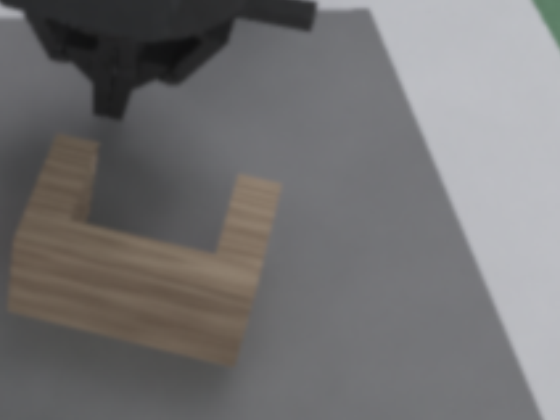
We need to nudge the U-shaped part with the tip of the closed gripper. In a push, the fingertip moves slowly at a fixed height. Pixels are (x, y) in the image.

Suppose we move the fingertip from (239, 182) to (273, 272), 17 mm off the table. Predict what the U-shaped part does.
It slides, and turns clockwise by about 35° (seen from above).
